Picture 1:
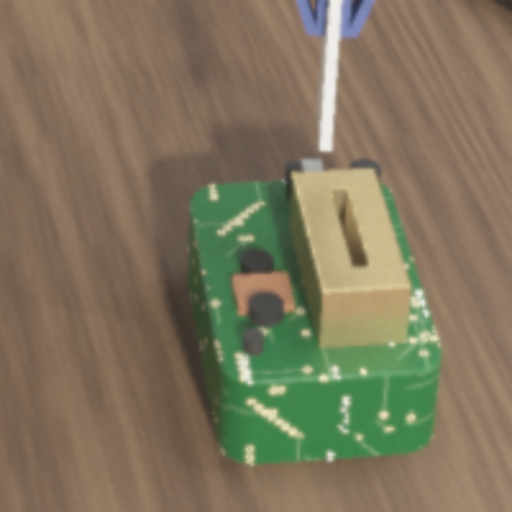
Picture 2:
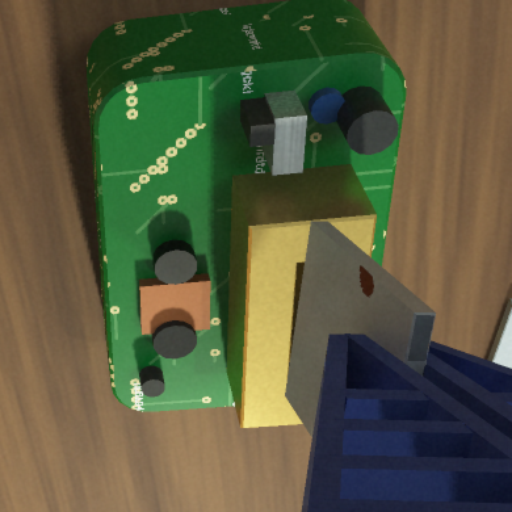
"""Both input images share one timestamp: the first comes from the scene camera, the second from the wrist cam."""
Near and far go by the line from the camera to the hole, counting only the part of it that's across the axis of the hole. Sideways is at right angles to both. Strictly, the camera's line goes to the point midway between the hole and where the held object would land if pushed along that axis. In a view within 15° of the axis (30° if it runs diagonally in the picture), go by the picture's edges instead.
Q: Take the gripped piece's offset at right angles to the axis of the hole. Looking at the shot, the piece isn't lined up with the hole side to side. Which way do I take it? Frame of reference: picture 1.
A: Right
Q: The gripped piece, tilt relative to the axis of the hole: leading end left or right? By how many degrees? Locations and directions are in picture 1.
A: 0°
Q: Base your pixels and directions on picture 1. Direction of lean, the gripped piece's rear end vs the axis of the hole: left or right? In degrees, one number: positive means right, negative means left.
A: 0
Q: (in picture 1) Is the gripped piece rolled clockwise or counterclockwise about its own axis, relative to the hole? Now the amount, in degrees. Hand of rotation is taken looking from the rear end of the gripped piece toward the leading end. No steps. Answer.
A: Clockwise, 9°
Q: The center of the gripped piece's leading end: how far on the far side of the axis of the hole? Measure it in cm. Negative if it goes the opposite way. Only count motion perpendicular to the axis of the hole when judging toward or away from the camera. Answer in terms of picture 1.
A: 1.33
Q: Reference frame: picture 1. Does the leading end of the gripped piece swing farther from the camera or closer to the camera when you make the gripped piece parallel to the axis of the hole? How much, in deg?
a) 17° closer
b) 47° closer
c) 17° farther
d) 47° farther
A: c
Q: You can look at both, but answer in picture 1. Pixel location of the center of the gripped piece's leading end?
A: (323, 132)
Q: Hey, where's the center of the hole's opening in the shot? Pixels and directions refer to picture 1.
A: (349, 226)
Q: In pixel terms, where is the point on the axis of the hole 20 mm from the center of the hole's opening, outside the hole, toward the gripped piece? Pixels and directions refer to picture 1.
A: (355, 141)
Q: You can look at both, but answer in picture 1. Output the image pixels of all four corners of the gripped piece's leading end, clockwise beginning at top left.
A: (316, 114), (327, 115), (330, 151), (319, 150)
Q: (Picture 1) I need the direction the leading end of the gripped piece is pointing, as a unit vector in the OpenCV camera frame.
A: [-0.04, 0.94, 0.34]
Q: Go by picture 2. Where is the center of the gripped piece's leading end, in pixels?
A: (305, 310)
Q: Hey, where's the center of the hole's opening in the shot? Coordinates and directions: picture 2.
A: (303, 332)
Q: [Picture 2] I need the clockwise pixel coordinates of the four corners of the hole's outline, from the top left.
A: (297, 263), (321, 261), (308, 394), (286, 395)
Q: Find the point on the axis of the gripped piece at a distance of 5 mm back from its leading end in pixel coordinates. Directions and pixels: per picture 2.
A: (317, 325)
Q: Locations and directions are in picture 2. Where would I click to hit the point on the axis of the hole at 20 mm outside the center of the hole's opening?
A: (337, 429)
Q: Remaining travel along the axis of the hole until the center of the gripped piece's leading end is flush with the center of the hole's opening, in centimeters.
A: 1.26 cm
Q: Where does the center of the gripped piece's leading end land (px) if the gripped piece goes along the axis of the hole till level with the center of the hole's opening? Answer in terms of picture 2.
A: (284, 254)
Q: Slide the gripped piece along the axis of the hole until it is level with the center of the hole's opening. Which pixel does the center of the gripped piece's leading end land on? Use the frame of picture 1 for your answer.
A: (320, 184)
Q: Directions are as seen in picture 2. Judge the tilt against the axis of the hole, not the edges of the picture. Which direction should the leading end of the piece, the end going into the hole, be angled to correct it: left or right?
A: right
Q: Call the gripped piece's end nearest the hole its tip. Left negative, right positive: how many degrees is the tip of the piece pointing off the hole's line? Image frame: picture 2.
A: -9°
